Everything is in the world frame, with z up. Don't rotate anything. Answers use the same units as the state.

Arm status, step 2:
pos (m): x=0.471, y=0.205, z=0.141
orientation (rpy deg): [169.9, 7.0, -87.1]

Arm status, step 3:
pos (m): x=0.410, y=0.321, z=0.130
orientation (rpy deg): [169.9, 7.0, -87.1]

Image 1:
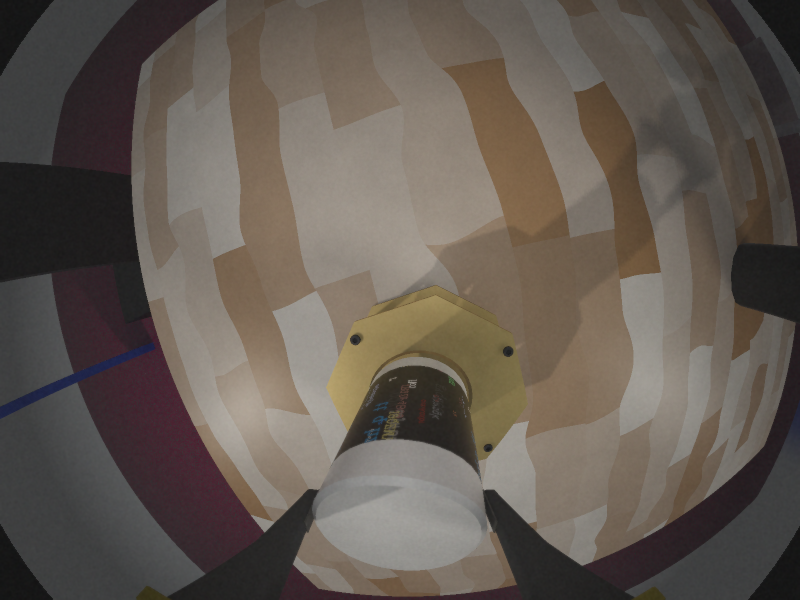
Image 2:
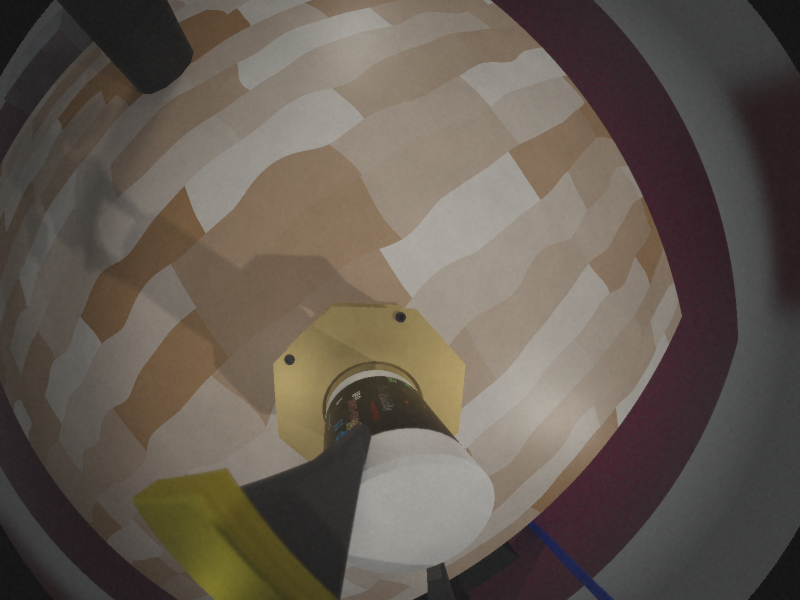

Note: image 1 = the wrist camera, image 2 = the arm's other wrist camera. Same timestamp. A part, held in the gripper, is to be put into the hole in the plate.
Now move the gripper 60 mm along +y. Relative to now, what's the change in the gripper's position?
x=0.000, y=0.060, z=0.000
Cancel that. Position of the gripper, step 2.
x=0.471, y=0.205, z=0.141
